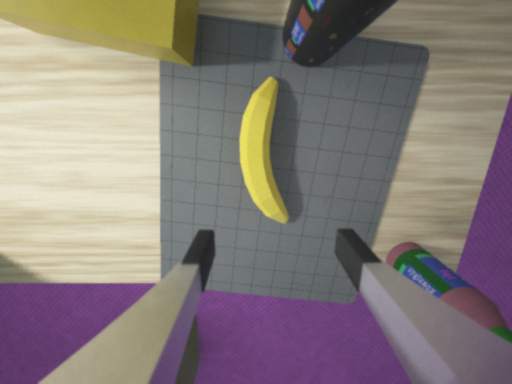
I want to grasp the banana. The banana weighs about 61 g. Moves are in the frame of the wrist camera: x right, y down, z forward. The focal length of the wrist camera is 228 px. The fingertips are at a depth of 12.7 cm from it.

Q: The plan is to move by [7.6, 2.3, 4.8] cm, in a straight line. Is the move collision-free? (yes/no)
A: yes
